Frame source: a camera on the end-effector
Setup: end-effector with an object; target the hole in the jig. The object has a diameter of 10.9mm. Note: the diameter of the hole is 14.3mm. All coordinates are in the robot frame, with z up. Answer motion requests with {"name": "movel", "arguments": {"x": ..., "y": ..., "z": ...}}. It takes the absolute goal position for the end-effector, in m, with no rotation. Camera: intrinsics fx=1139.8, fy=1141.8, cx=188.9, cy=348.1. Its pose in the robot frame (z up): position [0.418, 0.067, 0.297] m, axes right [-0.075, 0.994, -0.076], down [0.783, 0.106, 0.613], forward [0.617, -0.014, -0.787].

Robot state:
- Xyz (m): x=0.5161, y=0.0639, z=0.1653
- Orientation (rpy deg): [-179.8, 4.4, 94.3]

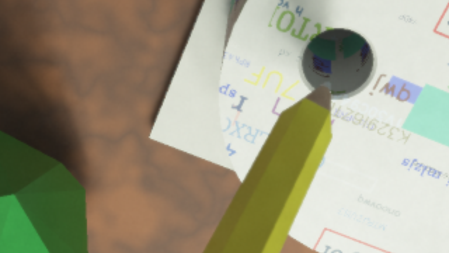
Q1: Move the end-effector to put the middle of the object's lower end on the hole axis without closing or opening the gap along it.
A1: {"name": "movel", "arguments": {"x": 0.5118, "y": 0.0653, "z": 0.1653}}

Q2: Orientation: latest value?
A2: [-179.8, 4.4, 94.3]
